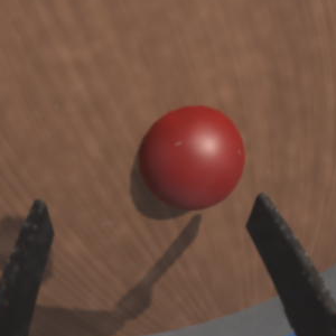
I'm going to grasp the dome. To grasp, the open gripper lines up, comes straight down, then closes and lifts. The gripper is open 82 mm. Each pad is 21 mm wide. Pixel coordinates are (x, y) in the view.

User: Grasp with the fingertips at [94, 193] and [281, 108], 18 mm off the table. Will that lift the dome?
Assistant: No
